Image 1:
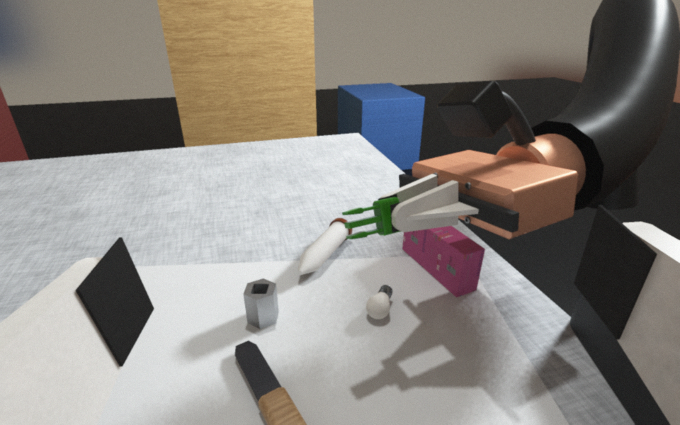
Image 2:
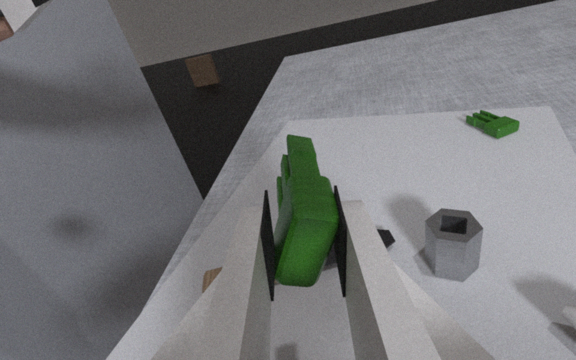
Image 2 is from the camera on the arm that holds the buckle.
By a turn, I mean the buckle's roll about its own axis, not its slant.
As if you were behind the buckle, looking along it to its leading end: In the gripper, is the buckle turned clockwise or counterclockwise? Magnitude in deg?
17 degrees clockwise
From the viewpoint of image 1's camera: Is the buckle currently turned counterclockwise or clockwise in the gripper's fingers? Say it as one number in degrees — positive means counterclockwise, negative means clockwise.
+17
